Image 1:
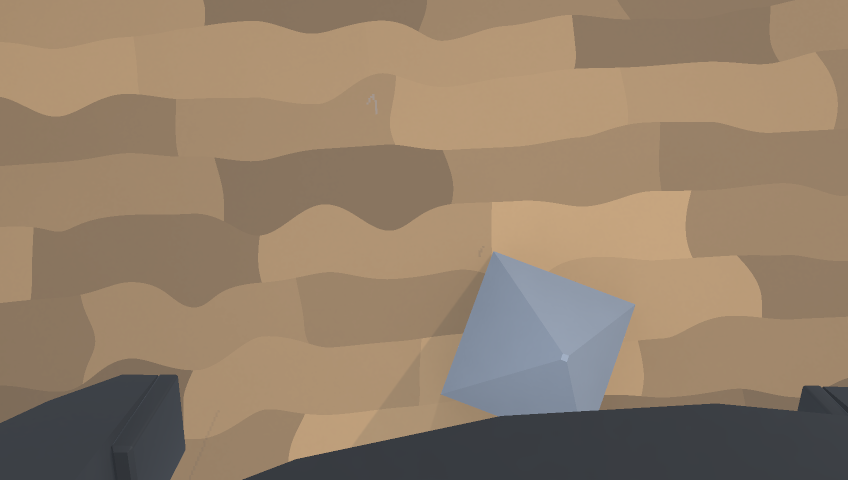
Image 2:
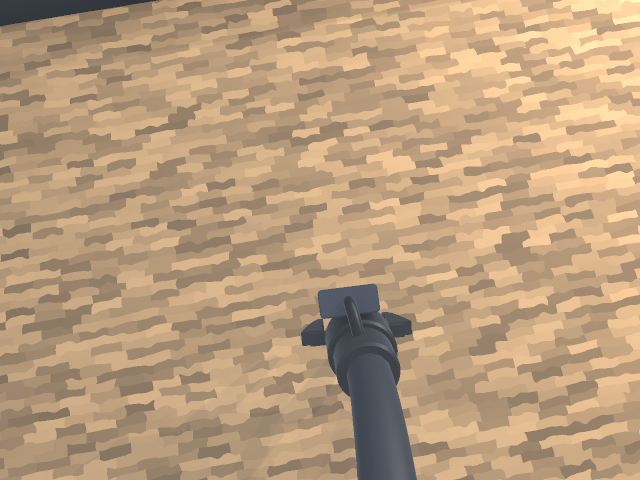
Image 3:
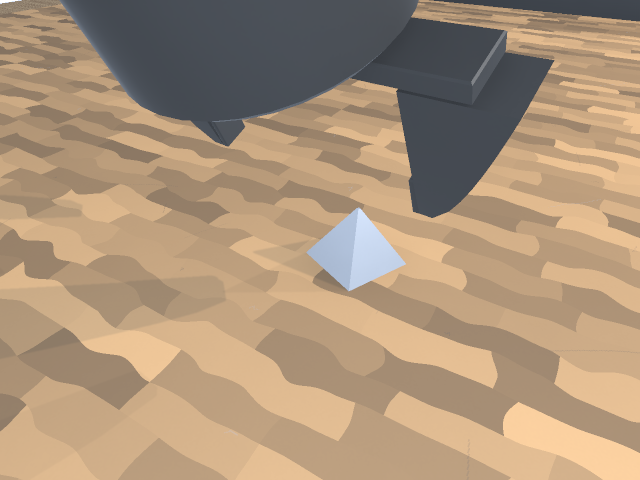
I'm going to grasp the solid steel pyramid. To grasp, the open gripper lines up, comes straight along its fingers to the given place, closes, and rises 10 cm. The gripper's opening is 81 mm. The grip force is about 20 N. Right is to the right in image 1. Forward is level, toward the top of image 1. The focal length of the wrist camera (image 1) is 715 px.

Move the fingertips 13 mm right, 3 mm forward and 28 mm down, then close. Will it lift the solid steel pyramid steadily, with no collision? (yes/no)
no
